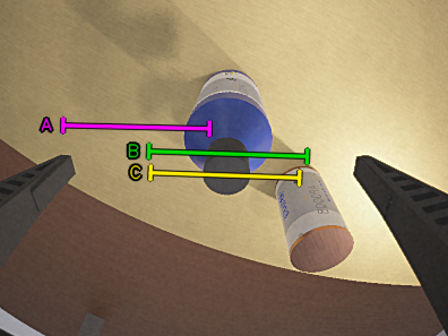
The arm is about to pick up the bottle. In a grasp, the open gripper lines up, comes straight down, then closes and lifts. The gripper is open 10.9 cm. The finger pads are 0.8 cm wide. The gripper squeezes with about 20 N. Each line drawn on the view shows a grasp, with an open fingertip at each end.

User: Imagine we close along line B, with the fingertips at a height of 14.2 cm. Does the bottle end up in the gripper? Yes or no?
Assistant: Yes
